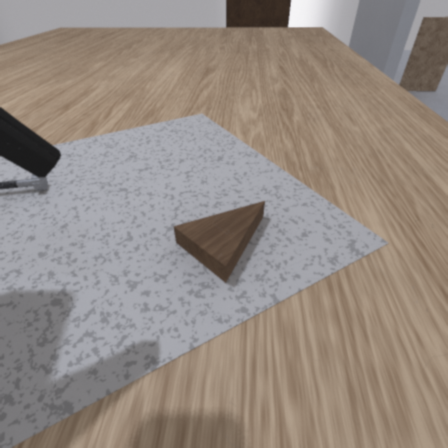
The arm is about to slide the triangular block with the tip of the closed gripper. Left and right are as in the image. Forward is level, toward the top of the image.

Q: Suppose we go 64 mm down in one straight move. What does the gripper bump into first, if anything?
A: Nothing
